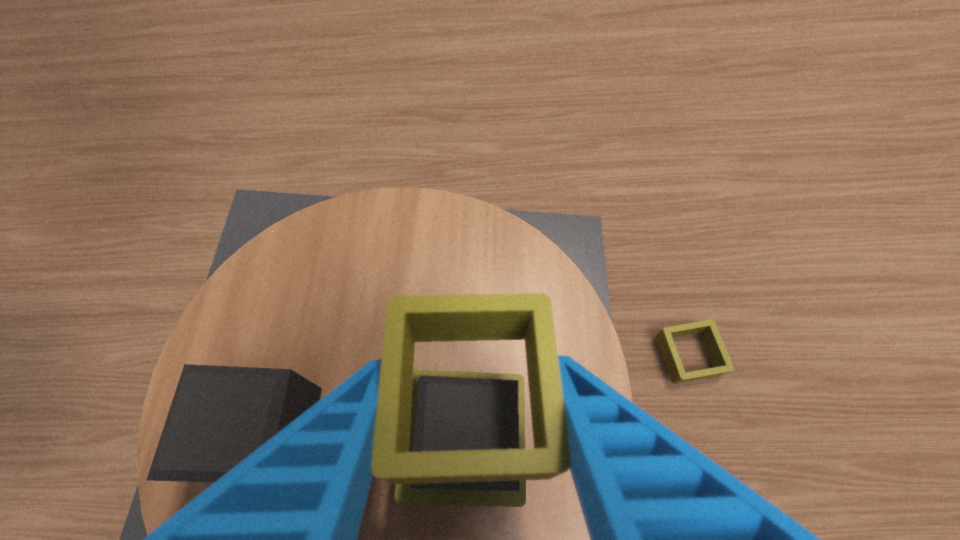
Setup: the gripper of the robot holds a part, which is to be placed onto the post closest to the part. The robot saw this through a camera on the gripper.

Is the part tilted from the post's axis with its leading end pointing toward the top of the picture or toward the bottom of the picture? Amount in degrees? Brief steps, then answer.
Leading end at (470, 396)
10 mm back along its center line: (470, 383)
If it were straight, that would be at (474, 388)
The difference has a component of 5.9 px toward the top of the picture
At about 5.69 px/mm, that's 5.9 / 5.69 = 1.0 mm
Its back end leans asin(1.0 / 10) = 6° that way, so its leading end points toward the bottom of the picture
So: 6° down
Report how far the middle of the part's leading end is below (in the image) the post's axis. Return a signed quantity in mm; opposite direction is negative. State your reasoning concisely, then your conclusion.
Leading end at (470, 396), post at (467, 430)
Gap along the axis ≈ 7.8 mm
Pushed straight on, it lands at (468, 401)
Its miss has a component of 28.6 px toward the top of the picture
Scale that way ≈ 4.9 px/mm
Offset = 28.6 / 4.9 = 5.8 mm
So: -5.8
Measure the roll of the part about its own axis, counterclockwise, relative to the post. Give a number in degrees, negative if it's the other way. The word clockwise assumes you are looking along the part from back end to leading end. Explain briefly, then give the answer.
Across its leading end, its midline runs from (394, 398) to (546, 394)
Matched to the post, that would run from (394, 394) to (547, 398)
So it's rolled about 3° counterclockwise
So: +3
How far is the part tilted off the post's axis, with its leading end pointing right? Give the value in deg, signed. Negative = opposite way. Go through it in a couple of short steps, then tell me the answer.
Leading end at (470, 396)
10 mm back along its center line: (470, 383)
If it were straight, that would be at (474, 388)
The difference has a component of 4.1 px left
At about 5.53 px/mm, that's 4.1 / 5.53 = 0.7 mm
Its back end leans asin(0.7 / 10) = 4° that way, so its leading end points right
So: +4
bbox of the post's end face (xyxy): [419, 383, 511, 480]
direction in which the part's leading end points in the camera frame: [-0.01, 0.51, 0.86]
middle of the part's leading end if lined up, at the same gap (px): (470, 427)
